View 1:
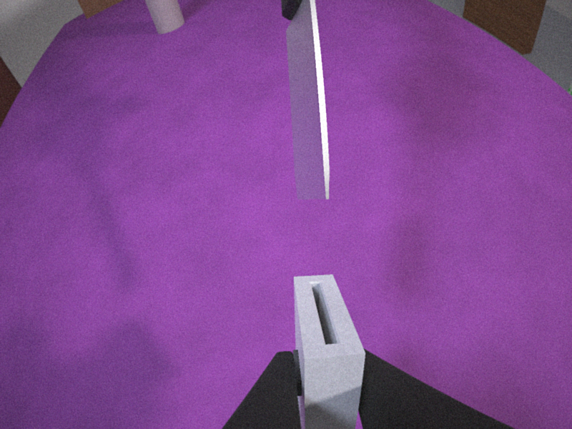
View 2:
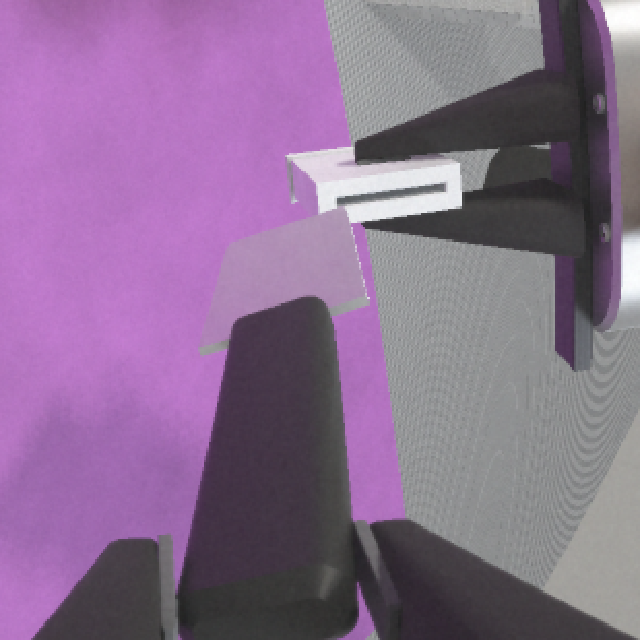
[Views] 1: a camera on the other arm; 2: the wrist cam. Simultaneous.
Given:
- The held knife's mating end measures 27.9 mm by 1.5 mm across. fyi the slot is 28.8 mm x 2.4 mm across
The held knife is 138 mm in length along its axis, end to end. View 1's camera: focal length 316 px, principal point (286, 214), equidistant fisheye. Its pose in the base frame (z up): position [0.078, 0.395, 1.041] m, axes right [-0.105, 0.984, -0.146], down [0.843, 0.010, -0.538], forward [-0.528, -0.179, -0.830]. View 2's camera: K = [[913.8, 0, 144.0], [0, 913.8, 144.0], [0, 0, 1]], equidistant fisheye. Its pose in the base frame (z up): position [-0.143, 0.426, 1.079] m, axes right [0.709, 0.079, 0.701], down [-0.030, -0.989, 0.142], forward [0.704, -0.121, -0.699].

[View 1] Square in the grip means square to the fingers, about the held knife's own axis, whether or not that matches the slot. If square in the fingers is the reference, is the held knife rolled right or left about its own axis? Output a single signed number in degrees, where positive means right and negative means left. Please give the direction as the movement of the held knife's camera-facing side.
18.1
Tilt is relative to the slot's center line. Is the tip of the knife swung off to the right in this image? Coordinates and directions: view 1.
Yes.
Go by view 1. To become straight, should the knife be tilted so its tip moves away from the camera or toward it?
It should be tilted so its tip moves away from the camera.
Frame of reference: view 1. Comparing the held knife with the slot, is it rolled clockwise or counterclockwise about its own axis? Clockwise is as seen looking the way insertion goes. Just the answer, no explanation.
Counterclockwise
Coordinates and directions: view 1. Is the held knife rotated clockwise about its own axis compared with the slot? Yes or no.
No
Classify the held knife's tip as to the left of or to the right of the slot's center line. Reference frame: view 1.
Left
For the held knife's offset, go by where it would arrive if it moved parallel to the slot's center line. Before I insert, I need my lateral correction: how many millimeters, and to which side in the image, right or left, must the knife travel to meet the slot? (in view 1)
2.7 mm, right
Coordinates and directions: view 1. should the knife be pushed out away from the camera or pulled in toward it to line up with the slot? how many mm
pulled in toward the camera, 29.7 mm
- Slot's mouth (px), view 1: (322, 307)
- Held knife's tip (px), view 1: (311, 199)
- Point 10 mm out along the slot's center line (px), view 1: (322, 268)
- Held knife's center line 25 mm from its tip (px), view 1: (306, 118)
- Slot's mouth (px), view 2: (391, 195)
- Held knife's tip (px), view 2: (287, 226)
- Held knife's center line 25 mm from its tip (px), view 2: (286, 257)
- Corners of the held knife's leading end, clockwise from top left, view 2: (230, 242), (343, 205), (344, 208), (231, 245)
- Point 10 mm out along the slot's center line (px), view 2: (402, 202)
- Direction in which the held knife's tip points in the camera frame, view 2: [0.16, -0.16, 0.97]
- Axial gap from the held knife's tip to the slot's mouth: 20.4 mm
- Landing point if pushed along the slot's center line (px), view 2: (274, 208)
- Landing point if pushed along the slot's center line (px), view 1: (312, 261)
